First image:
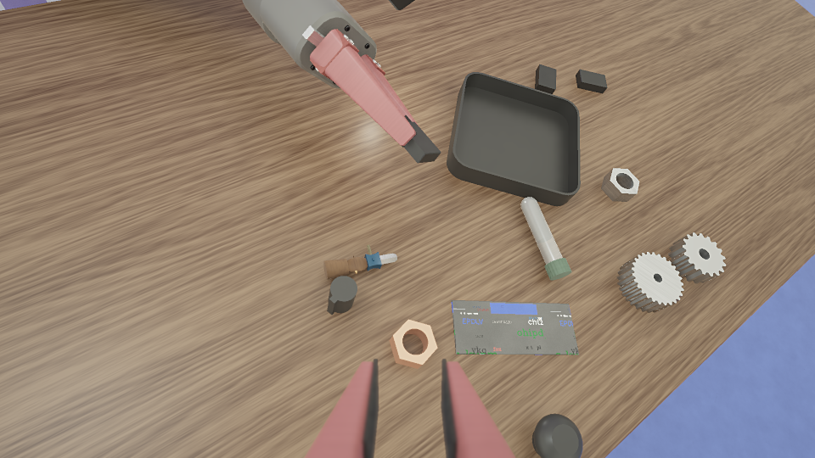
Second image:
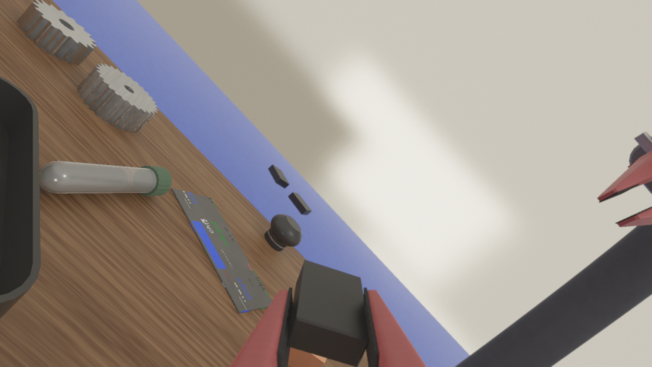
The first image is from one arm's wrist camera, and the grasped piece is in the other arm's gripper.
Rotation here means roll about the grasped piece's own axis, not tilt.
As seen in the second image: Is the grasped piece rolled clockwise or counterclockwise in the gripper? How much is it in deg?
Clockwise, 19°
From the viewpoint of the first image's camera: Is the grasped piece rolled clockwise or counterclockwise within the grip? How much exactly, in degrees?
Counterclockwise, 19°
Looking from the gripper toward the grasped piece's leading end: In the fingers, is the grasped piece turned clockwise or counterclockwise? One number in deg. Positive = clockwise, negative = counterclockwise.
19
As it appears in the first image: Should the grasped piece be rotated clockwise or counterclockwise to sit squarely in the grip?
Clockwise
